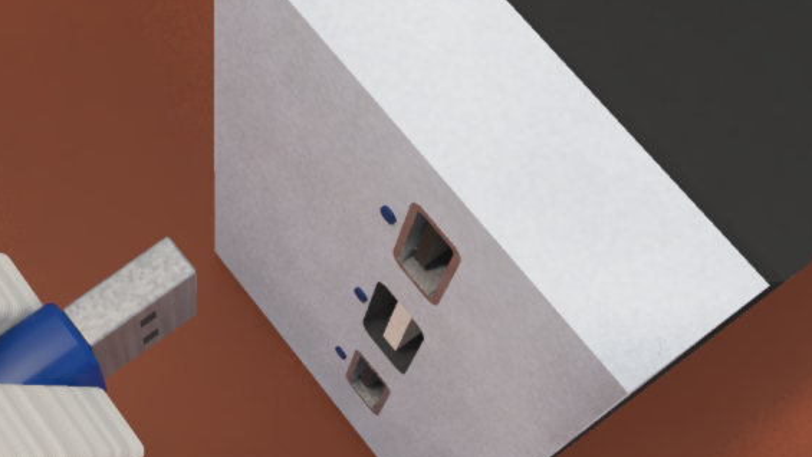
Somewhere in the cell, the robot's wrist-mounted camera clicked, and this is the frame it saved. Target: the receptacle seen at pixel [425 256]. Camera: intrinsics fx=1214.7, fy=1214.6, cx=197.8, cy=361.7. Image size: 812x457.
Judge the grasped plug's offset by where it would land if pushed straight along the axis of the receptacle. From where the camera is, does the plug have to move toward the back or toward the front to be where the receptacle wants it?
front
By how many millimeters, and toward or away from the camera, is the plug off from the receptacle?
4 mm away from the camera.
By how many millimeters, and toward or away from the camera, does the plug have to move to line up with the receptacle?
4 mm toward the camera.
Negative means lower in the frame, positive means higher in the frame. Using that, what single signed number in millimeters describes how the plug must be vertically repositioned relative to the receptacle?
-12 mm
